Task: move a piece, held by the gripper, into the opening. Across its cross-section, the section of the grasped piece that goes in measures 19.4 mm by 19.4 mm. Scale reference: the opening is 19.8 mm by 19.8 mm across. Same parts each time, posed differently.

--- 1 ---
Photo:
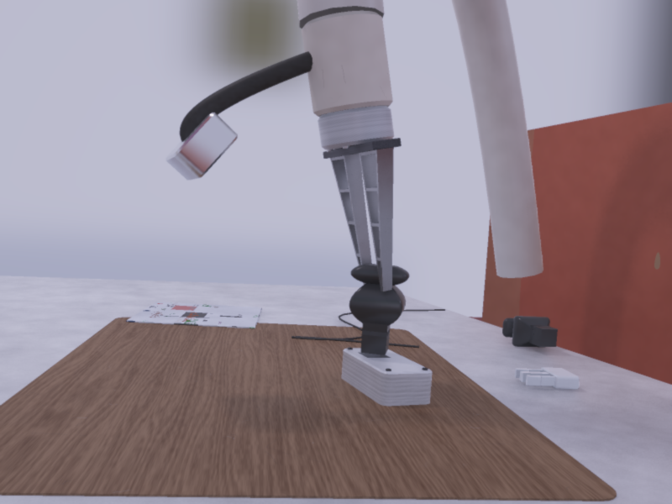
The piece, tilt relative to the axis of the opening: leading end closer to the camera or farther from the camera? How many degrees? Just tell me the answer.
farther, 2 degrees
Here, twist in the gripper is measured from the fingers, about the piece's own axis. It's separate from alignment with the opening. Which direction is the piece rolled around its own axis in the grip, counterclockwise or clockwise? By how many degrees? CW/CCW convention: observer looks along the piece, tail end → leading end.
clockwise, 32 degrees
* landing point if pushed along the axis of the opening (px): [374, 355]
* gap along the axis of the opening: 3 mm

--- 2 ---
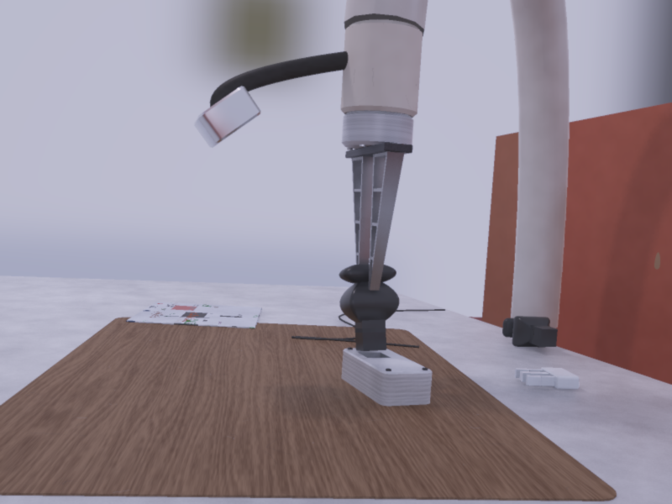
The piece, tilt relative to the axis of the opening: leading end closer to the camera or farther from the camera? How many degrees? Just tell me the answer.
closer, 9 degrees
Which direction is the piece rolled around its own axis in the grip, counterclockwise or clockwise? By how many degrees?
0 degrees
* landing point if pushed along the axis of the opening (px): [370, 353]
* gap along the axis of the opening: 2 mm

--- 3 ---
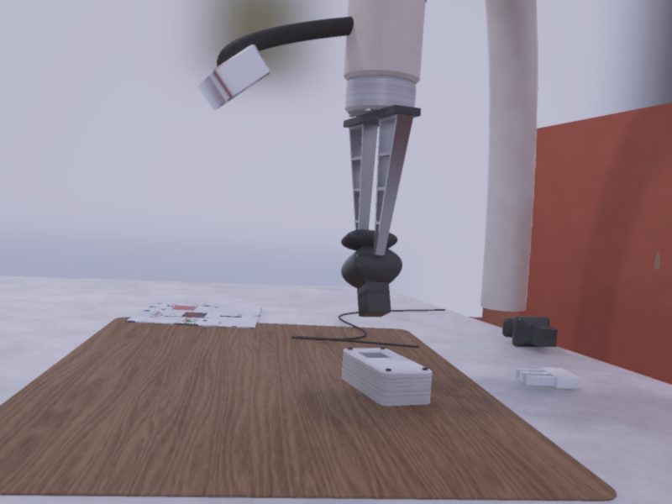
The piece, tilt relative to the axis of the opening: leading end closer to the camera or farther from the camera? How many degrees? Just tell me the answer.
closer, 20 degrees
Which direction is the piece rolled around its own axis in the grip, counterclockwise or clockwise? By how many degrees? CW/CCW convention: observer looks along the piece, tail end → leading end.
clockwise, 1 degree
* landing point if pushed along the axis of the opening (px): [372, 354]
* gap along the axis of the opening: 32 mm

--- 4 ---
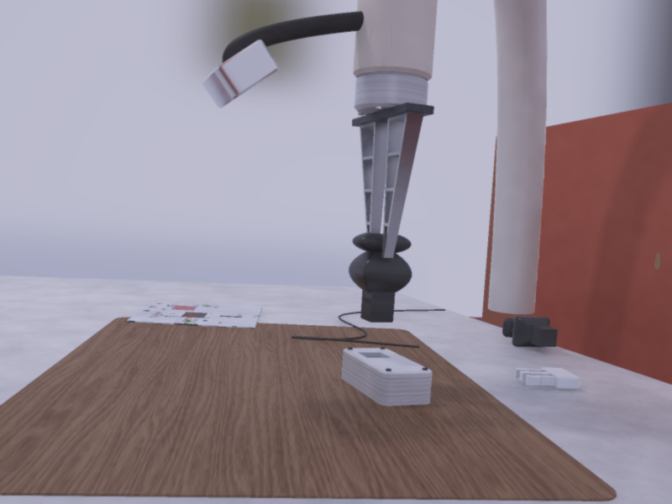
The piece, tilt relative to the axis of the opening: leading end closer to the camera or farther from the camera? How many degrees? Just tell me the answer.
0 degrees
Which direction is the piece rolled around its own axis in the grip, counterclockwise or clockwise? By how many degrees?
0 degrees
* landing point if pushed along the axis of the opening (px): [374, 355]
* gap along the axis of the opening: 27 mm

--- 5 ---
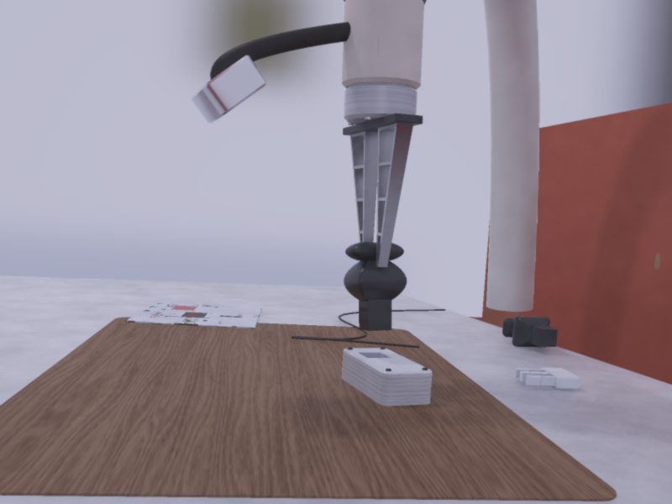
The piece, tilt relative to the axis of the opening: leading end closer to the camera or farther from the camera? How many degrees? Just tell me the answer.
closer, 5 degrees
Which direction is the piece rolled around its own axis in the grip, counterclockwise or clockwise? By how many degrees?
0 degrees
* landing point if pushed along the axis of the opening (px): [373, 355]
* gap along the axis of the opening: 20 mm

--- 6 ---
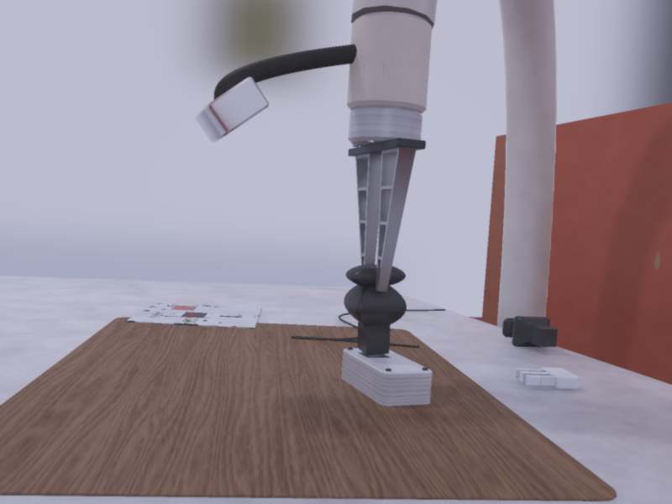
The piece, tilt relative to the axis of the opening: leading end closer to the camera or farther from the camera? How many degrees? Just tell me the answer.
farther, 7 degrees
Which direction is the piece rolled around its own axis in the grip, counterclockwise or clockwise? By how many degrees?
0 degrees
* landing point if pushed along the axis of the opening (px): [372, 354]
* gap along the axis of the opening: 3 mm

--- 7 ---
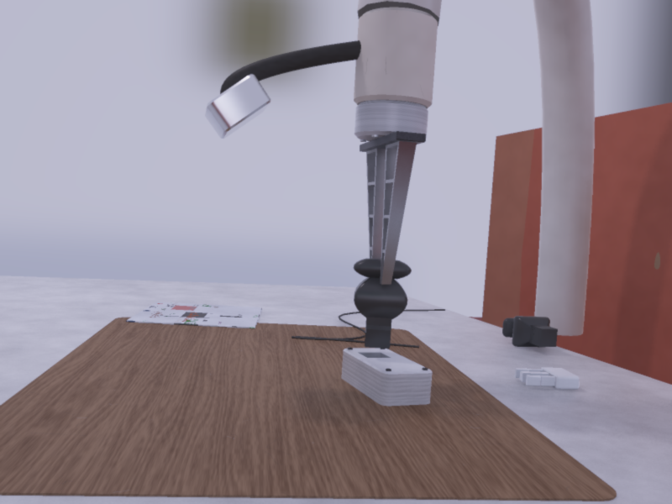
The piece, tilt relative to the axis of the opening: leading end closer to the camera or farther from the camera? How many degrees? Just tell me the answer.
0 degrees
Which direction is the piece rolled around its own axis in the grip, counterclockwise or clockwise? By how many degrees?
clockwise, 15 degrees
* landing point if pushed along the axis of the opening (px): [376, 355]
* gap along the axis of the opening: 7 mm

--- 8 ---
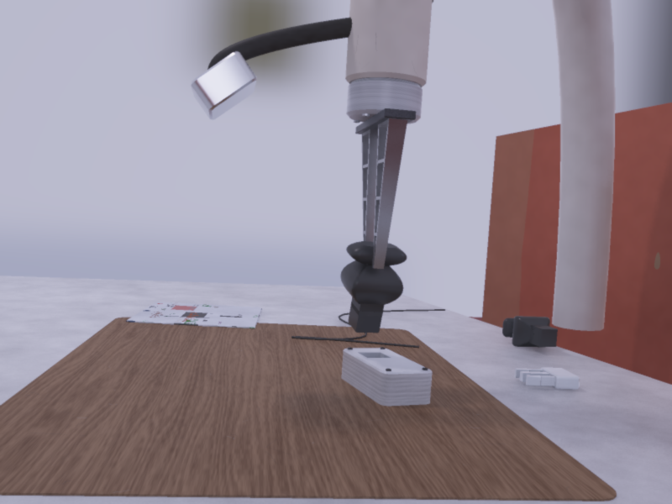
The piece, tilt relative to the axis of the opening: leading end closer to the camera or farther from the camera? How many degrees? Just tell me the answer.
farther, 13 degrees
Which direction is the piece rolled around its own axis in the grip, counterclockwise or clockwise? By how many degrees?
counterclockwise, 9 degrees
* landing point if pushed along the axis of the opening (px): [361, 355]
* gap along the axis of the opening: 21 mm
